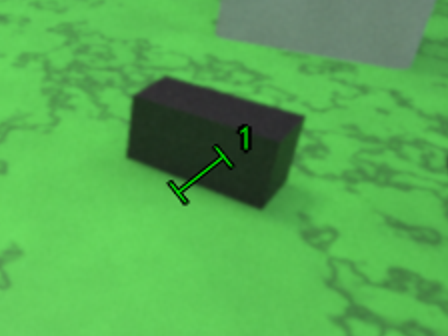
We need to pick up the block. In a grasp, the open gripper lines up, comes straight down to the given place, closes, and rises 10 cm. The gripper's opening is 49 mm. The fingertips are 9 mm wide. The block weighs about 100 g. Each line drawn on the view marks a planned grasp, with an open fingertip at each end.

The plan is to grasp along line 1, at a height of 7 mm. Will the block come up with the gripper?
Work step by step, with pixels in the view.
Open fingertips: (178, 192) and (223, 156)
Way in: a finger hits the block at (229, 97).
Answer: No.
